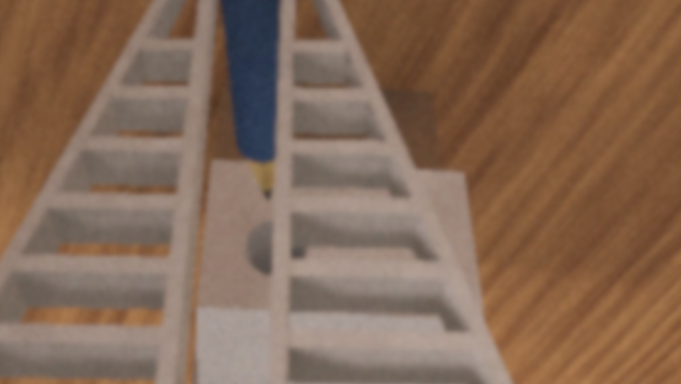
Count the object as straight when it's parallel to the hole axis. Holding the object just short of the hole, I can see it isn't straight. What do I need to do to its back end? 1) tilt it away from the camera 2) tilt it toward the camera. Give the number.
1

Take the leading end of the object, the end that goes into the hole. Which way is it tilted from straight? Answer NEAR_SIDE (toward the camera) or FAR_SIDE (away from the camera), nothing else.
FAR_SIDE

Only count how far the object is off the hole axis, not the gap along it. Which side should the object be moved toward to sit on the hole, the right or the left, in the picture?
right

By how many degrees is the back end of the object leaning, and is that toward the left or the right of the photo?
4°, toward the left.

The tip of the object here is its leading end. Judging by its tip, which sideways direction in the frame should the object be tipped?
Left

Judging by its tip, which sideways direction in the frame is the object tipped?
Right

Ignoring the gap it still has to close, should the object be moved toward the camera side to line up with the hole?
Yes

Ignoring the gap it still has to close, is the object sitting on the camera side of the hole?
No
